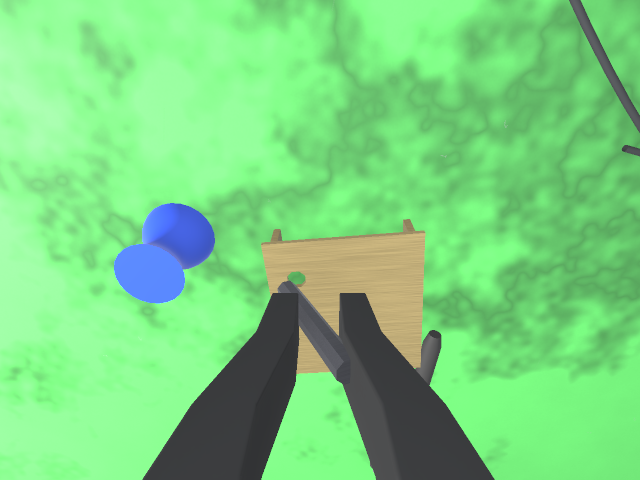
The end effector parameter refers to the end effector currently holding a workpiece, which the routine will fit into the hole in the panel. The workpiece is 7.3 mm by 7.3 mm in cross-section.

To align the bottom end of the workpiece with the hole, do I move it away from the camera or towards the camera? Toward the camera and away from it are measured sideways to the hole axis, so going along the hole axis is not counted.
Away
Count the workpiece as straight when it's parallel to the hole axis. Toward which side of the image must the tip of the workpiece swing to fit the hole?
Right
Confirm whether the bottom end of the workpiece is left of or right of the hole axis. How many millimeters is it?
3.2 mm left
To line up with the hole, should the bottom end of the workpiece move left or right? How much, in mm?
3.2 mm right
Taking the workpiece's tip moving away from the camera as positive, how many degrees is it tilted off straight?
14°
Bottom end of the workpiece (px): (286, 289)
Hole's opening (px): (296, 279)
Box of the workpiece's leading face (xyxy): [277, 280, 295, 298]
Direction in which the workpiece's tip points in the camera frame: [-0.38, -0.28, 0.88]
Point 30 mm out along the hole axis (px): (289, 327)
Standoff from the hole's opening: 10.5 mm
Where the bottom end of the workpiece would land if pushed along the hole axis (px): (289, 275)
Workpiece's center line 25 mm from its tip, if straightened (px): (279, 333)
